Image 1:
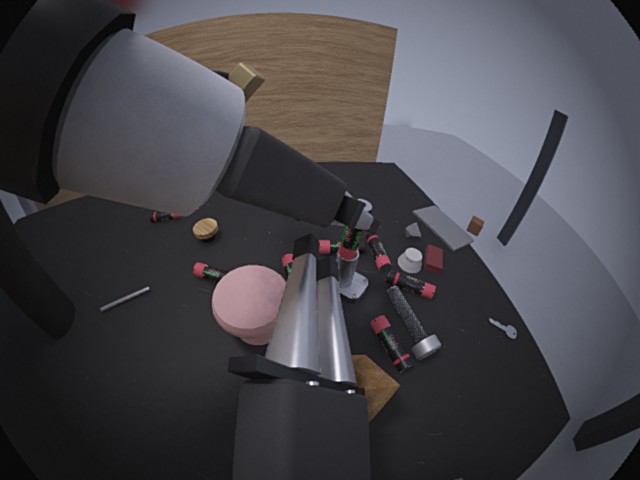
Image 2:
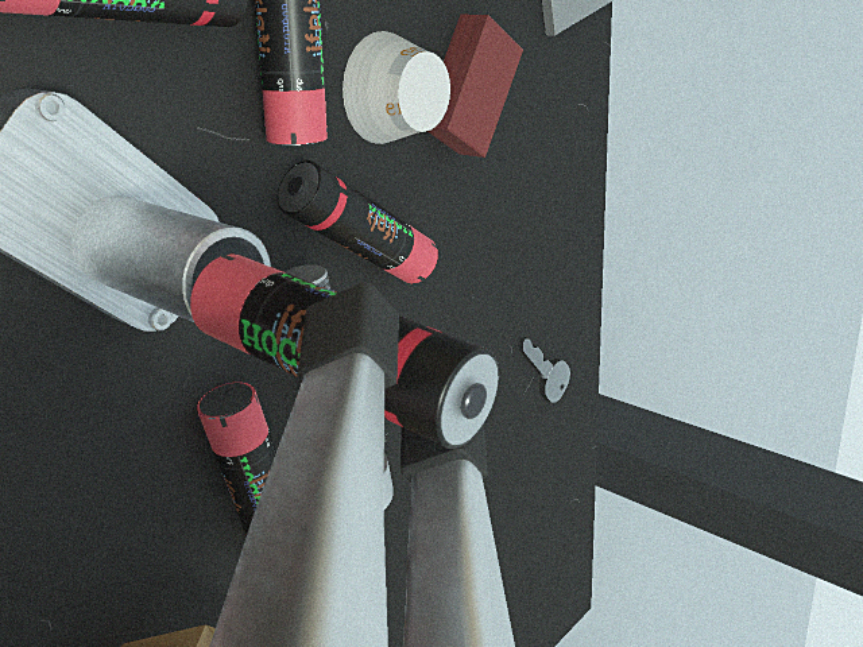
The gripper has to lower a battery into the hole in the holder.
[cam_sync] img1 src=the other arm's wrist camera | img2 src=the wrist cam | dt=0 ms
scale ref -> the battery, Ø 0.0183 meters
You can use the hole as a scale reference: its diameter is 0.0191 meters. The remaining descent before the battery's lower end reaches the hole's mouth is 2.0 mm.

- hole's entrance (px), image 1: [348, 252]
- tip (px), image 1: [346, 253]
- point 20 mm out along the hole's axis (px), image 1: [351, 239]
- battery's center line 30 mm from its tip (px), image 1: [353, 233]
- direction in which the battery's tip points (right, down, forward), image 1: [-0.15, 0.68, 0.72]
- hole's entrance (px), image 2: [229, 280]
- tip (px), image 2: [224, 295]
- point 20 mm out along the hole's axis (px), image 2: [288, 300]
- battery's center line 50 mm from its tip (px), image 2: [403, 371]
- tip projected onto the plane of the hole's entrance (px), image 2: [219, 293]
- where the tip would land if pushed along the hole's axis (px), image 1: [346, 254]
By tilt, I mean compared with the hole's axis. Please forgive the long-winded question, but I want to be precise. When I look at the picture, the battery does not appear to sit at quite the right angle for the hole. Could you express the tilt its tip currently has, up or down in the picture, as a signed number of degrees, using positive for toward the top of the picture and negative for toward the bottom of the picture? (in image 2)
+2.1°
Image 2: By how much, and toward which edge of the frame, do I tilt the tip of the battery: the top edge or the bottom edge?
2.1° toward the bottom edge
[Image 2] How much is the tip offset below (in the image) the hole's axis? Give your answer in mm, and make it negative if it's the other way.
3.4
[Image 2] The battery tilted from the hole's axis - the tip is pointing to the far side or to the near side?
near side
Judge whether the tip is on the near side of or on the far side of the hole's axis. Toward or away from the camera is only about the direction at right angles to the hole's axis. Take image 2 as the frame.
near side
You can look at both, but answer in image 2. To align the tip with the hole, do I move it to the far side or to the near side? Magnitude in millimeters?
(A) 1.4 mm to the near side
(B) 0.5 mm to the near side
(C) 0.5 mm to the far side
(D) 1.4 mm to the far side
D
